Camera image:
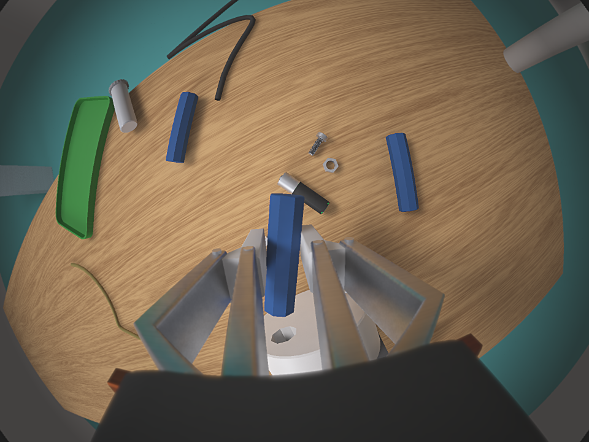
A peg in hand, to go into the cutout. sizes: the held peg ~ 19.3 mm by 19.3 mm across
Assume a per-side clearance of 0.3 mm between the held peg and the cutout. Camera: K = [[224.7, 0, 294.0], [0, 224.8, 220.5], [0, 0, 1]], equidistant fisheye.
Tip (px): [279, 309]
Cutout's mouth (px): [283, 334]
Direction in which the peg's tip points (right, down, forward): [-0.08, 0.98, 0.18]
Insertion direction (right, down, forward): [0.37, 0.92, 0.10]
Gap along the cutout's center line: 27 mm
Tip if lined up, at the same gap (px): [269, 306]
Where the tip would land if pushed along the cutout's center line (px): [293, 338]

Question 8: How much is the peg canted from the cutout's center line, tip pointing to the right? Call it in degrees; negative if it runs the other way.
-24

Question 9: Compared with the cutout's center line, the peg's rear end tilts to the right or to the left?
Right

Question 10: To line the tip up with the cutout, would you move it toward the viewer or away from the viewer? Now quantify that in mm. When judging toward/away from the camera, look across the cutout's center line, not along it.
12 mm away

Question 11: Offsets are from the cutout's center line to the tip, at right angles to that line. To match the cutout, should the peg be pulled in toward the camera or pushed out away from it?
Pushed out

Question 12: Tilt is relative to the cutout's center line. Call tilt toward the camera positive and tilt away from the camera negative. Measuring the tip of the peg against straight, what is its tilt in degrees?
-12°

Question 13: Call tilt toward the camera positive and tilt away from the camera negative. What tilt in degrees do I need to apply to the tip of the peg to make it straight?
+12°
